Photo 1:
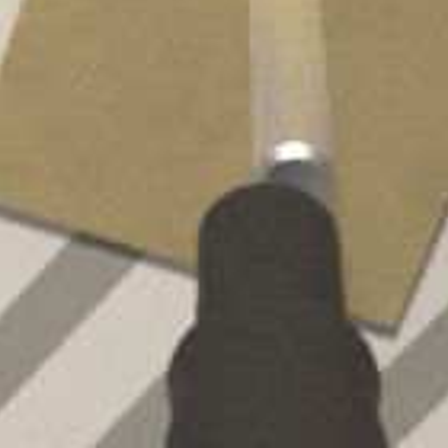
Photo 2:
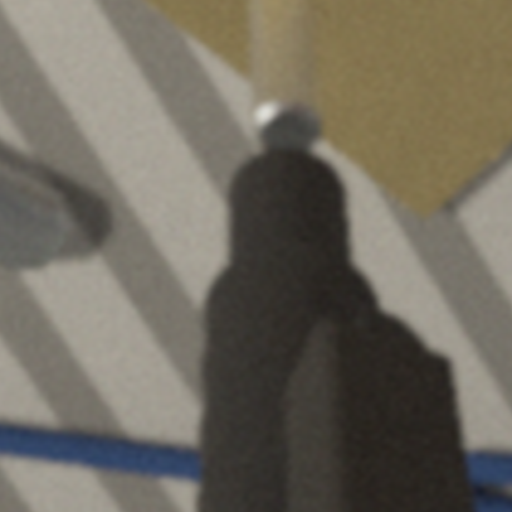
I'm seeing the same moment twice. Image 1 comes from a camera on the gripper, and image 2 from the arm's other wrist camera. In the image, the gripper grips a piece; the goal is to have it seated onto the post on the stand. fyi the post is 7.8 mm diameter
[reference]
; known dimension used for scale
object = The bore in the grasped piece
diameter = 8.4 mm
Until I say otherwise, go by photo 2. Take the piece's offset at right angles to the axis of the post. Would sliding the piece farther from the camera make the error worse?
Yes
